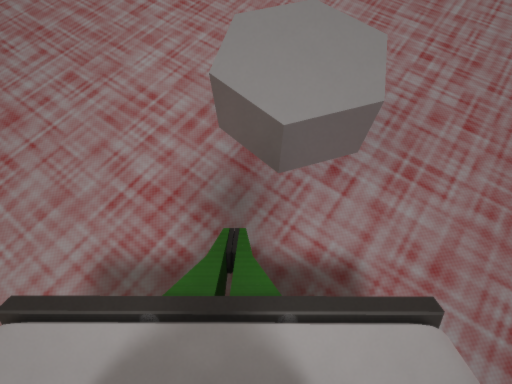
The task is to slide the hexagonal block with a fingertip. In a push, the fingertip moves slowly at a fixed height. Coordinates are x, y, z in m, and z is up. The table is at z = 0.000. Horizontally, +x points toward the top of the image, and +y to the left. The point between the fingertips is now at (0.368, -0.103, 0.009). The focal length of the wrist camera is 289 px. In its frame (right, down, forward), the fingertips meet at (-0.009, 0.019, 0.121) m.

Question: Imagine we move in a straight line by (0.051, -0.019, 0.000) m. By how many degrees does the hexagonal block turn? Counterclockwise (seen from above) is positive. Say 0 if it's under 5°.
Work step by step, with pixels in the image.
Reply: The push goes from (235, 237) to (276, 140).
In the image, it goes mostly up.
The center of mass is at (297, 84). Projected to the push's height, it's at (295, 98).
The push's line passes through the center of mass.
Pushing up, through the center of mass, slides it with almost no turn.
Answer: 0
